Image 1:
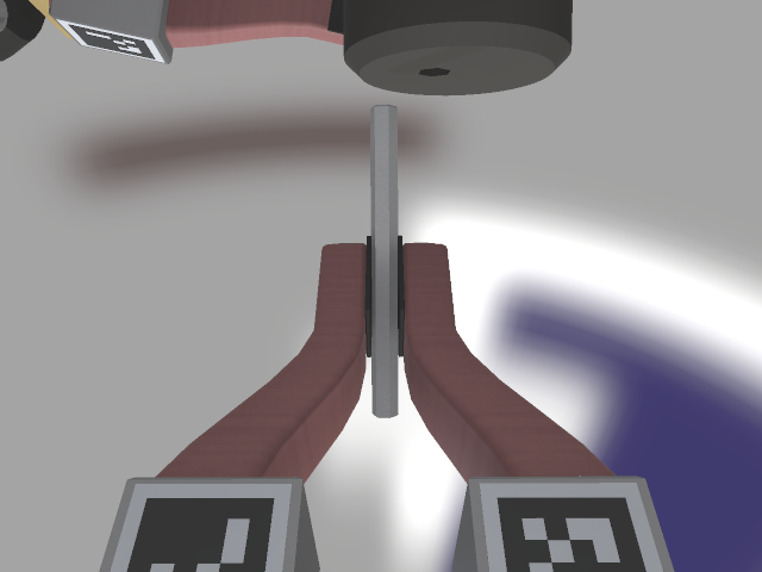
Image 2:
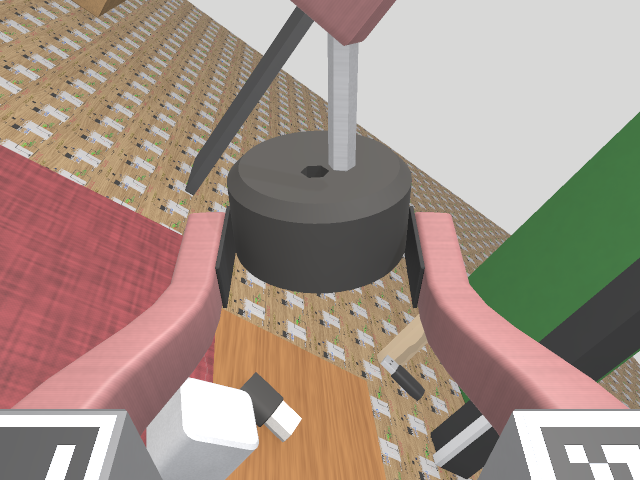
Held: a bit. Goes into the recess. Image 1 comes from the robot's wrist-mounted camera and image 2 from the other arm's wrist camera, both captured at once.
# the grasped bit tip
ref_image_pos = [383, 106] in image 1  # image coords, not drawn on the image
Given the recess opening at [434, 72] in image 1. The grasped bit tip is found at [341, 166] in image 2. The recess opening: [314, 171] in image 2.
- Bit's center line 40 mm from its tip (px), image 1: [385, 372]
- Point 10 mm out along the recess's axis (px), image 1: [434, 143]
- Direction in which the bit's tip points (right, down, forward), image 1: [0.00, -1.00, -0.08]
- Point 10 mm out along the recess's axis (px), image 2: [313, 114]
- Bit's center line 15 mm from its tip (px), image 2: [342, 68]
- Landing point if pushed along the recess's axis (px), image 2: [341, 190]
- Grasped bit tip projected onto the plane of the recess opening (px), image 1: [383, 77]

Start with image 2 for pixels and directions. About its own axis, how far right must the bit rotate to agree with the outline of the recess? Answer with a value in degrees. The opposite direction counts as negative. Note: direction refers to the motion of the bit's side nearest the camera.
13

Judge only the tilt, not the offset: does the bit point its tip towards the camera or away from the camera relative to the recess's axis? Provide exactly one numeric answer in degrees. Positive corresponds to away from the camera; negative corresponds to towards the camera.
0

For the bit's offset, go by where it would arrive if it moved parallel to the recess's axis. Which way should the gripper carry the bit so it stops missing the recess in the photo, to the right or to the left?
It should carry it to the left.

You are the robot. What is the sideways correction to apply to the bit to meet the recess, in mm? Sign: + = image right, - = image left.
-4.3 mm

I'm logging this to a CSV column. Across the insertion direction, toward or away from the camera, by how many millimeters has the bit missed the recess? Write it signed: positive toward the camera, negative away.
6.5

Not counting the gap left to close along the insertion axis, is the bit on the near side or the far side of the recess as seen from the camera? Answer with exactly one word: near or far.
near

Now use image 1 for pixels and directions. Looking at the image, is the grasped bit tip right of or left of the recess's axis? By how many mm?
Left, 7.4 mm

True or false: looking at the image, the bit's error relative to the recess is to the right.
False
